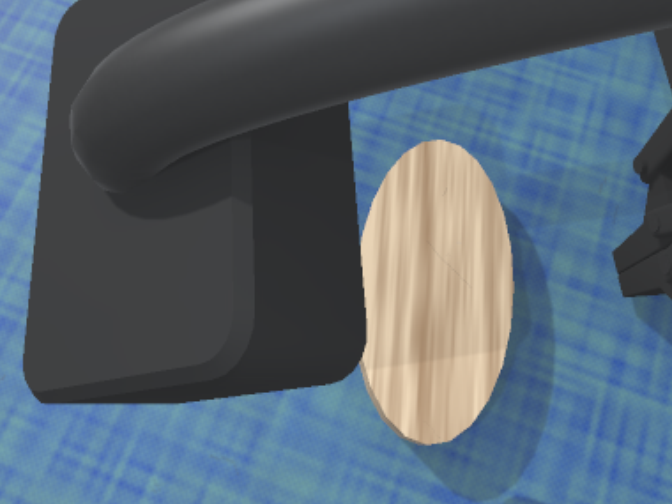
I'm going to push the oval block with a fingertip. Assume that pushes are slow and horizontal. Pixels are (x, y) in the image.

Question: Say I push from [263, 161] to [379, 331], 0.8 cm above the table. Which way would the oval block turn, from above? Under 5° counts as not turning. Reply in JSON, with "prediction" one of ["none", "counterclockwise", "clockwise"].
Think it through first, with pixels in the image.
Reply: In the image, it goes mostly down.
The center of mass is at [430, 285].
The push's line passes left of the center of mass.
Pushing down, left of the center of mass, turns it counterclockwise.
Answer: {"prediction": "counterclockwise"}
